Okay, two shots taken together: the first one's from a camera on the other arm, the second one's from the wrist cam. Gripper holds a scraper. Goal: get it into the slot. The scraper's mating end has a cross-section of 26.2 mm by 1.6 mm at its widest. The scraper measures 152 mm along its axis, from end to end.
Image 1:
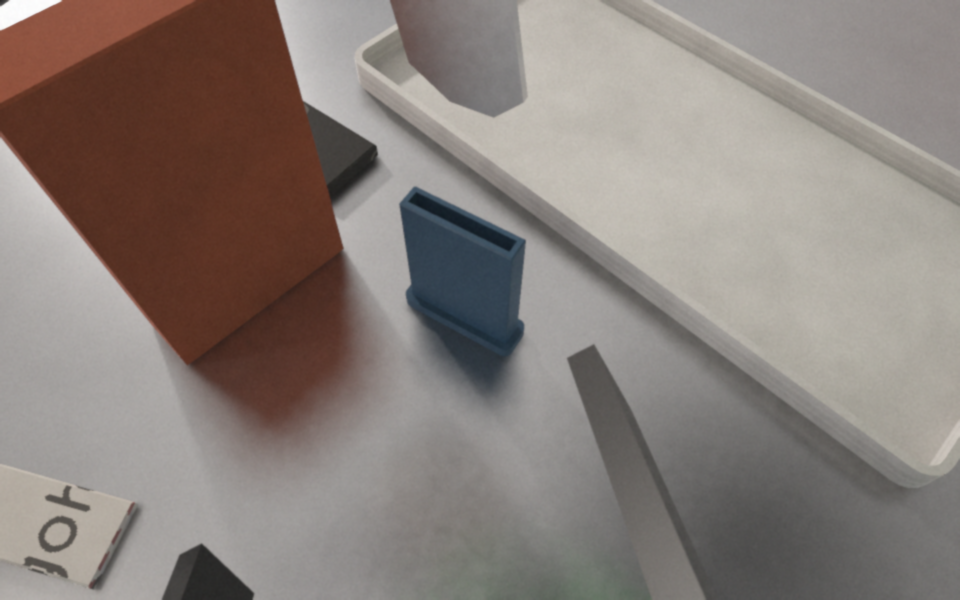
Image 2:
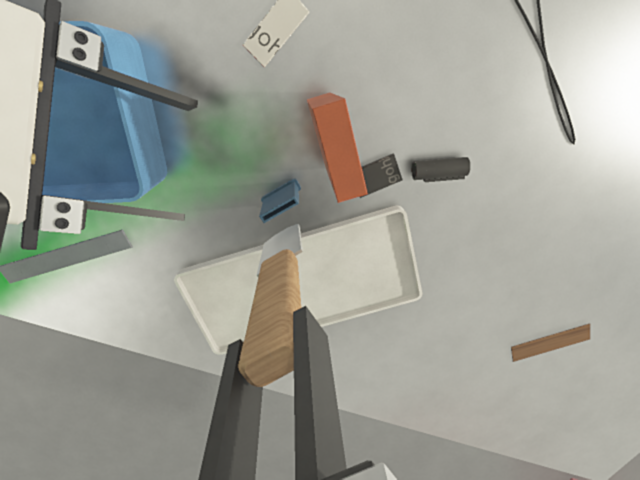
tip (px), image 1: [472, 108]
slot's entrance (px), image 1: [461, 221]
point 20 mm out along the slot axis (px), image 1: [459, 162]
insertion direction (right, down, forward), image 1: [0.00, 0.52, 0.85]
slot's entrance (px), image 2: [278, 210]
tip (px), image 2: [281, 231]
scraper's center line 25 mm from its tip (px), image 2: [281, 241]
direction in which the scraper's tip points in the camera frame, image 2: [-0.08, -0.28, 0.96]
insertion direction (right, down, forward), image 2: [-0.06, -0.43, 0.90]
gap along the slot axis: 31 mm
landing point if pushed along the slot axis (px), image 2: [283, 216]
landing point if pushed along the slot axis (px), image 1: [473, 204]
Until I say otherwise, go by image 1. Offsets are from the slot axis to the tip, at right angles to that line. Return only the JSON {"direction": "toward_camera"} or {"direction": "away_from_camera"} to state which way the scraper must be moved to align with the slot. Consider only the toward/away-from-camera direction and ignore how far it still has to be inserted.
{"direction": "toward_camera"}
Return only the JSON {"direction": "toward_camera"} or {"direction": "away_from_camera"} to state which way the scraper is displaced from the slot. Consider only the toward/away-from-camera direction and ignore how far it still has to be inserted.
{"direction": "away_from_camera"}
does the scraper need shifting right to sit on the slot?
no
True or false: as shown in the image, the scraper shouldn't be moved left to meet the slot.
False
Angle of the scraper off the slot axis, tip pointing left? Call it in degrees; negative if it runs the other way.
-8
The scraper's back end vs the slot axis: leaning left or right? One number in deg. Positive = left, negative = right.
8
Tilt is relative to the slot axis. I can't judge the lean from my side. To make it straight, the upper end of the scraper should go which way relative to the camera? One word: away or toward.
away
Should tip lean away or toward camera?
toward
